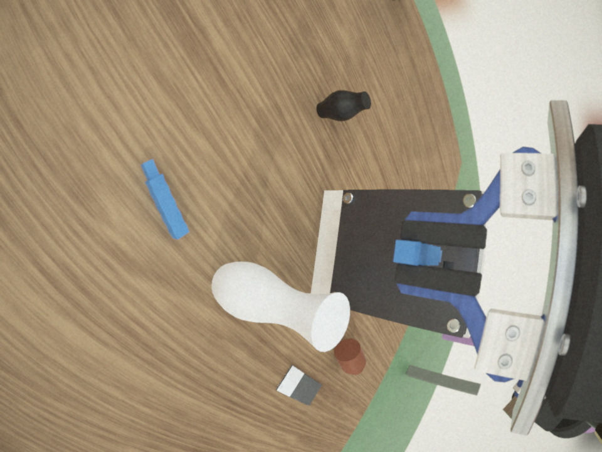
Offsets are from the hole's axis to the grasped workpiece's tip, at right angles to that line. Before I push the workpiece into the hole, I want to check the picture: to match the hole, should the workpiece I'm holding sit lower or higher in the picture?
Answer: lower
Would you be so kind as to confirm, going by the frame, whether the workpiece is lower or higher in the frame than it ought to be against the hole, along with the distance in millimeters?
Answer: Higher, 4.6 mm
